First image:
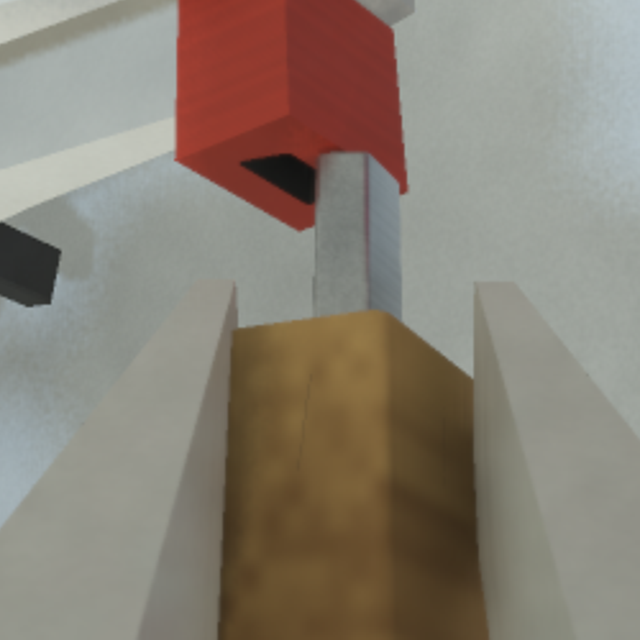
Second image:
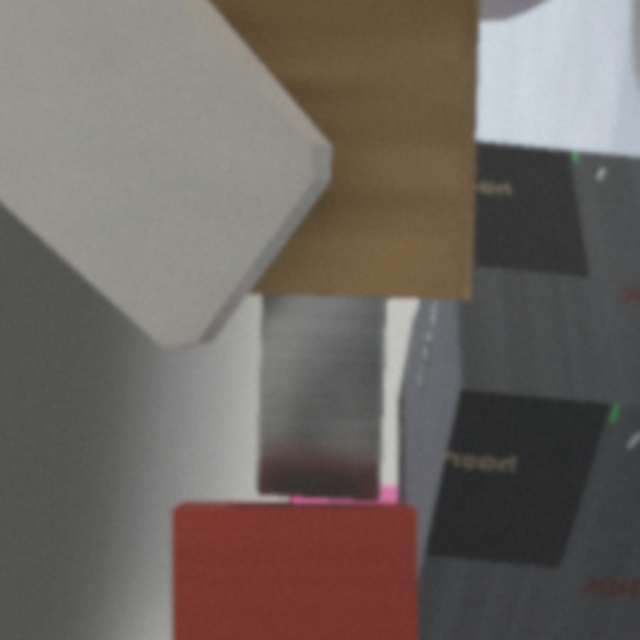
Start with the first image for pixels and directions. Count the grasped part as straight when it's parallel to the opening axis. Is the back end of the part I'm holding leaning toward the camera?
No.
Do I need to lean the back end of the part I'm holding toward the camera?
Yes.
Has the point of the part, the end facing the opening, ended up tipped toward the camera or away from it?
Toward the camera
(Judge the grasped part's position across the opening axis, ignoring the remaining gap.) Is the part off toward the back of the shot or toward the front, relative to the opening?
Toward the front
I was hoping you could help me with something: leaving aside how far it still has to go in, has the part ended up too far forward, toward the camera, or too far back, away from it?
forward
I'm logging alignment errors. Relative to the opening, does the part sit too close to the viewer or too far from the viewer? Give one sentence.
It sits too close to the viewer.
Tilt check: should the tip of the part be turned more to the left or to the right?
left
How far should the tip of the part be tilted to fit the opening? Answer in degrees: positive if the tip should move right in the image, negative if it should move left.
-3°
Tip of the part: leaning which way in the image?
Right
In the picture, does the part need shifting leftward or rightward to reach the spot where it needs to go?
It needs shifting leftward.
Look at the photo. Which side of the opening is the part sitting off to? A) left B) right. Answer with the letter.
B
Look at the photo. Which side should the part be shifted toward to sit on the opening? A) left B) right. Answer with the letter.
A
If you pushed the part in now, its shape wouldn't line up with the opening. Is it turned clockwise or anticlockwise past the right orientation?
It's turned clockwise past it.
